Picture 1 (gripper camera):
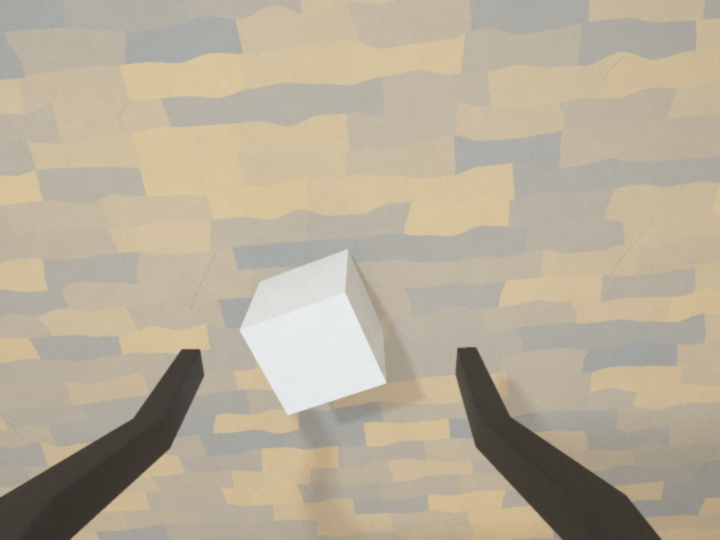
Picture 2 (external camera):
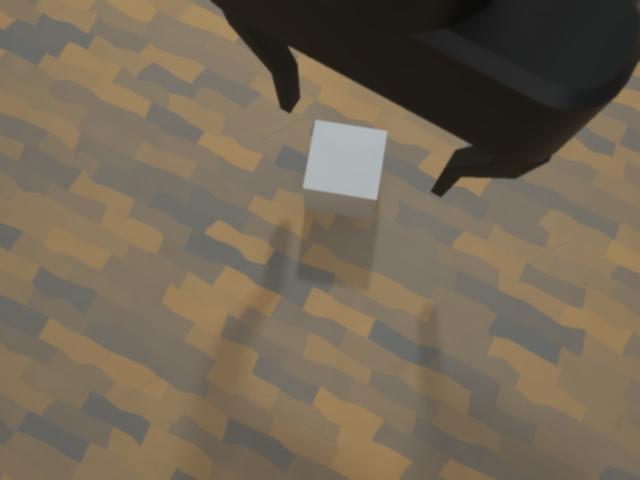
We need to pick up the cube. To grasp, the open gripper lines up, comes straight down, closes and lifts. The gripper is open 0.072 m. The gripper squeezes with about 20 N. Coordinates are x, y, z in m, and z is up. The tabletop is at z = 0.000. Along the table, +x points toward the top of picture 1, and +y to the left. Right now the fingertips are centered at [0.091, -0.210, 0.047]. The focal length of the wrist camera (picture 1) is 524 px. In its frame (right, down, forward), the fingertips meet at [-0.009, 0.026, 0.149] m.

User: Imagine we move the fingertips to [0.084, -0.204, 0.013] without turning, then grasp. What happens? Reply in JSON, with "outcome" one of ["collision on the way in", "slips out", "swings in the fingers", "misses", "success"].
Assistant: {"outcome": "success"}

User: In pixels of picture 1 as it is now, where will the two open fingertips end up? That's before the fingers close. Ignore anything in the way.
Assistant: [214, 326] and [421, 325]

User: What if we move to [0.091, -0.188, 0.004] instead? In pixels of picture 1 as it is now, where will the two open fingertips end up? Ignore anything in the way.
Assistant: [174, 295] and [376, 294]

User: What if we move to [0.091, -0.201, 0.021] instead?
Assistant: [195, 318] and [415, 317]

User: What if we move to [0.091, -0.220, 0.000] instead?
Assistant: [265, 290] and [462, 289]

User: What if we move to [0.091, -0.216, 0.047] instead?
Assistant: [221, 362] and [475, 361]

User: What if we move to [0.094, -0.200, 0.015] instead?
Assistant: [197, 302] and [411, 300]
